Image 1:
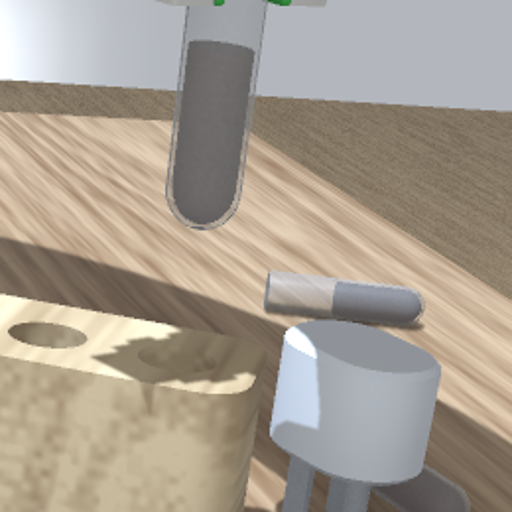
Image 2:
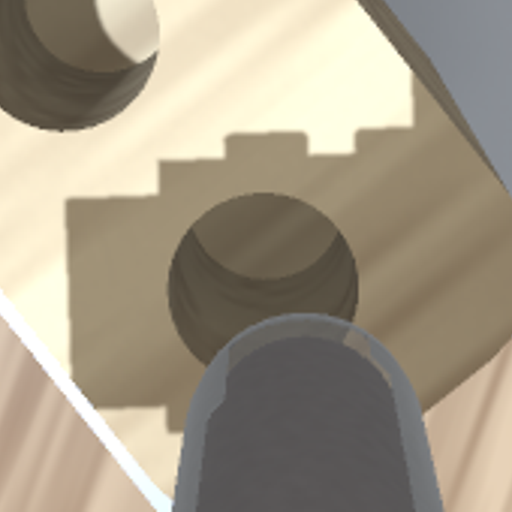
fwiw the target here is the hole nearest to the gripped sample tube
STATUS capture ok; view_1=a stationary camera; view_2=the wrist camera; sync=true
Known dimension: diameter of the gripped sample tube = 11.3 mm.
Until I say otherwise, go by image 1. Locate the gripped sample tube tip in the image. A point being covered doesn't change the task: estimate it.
[198, 228]
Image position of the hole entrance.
[177, 359]
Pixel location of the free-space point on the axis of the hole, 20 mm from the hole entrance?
[193, 230]
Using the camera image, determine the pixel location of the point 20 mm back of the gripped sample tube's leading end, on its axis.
[216, 91]
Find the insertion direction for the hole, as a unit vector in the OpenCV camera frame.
[-0.13, 0.88, 0.46]
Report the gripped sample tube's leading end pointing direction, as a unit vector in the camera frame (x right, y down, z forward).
[-0.12, 0.88, 0.46]
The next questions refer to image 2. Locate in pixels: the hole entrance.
[263, 288]
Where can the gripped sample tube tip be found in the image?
[302, 393]
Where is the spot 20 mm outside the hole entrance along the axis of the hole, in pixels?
[258, 421]
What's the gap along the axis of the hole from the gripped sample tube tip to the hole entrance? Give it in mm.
20 mm
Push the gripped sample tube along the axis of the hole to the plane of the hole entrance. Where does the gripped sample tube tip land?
[297, 267]
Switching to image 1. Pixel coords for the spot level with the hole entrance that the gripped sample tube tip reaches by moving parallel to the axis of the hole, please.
[182, 354]
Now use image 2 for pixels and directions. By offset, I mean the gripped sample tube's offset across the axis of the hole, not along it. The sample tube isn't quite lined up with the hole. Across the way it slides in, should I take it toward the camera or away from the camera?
away
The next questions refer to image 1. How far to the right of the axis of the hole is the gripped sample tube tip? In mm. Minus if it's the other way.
1
